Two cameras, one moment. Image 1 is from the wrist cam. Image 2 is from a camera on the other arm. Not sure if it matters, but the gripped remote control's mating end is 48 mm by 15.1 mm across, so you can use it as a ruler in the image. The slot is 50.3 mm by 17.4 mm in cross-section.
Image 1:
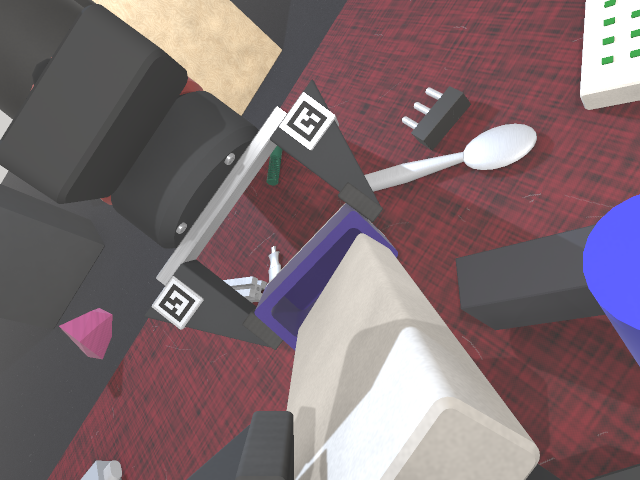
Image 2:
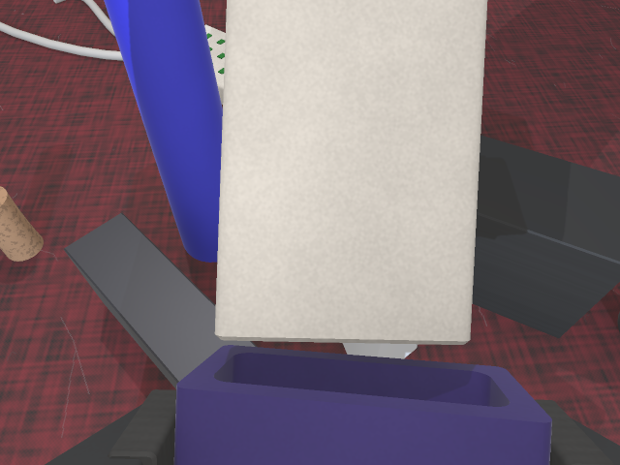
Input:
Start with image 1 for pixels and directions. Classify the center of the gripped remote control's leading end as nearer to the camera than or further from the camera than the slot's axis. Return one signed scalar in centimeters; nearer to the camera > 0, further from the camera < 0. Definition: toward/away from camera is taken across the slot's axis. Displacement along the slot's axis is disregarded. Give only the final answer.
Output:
-0.25
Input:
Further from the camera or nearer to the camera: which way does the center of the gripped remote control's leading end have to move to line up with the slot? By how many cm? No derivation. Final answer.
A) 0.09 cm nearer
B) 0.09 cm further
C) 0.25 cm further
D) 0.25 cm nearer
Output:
D
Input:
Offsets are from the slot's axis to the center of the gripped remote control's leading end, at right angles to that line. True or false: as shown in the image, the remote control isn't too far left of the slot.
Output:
True
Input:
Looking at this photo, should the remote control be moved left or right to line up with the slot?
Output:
It should be moved left.
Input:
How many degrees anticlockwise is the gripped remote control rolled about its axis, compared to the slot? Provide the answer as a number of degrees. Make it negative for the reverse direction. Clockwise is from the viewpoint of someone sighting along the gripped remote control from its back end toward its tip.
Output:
12
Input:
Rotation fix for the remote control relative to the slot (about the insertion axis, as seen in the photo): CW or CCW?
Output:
CW
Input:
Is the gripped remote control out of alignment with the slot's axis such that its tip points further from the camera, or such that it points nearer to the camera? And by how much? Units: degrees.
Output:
0°
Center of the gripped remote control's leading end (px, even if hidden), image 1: (343, 292)
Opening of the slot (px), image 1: (325, 283)
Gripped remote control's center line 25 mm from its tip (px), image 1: (347, 313)
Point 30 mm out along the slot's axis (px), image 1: (325, 306)
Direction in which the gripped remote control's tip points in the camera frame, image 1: [0.01, -0.17, 0.99]
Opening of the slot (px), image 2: (356, 376)
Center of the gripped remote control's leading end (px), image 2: (340, 333)
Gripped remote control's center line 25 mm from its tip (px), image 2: (345, 207)
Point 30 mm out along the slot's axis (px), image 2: (363, 212)
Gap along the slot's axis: 0.59 cm
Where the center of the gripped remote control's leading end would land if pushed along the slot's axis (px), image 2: (339, 363)
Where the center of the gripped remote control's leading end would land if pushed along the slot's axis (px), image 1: (343, 288)
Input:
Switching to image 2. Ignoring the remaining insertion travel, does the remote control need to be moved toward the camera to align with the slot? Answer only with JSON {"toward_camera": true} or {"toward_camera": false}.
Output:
{"toward_camera": true}
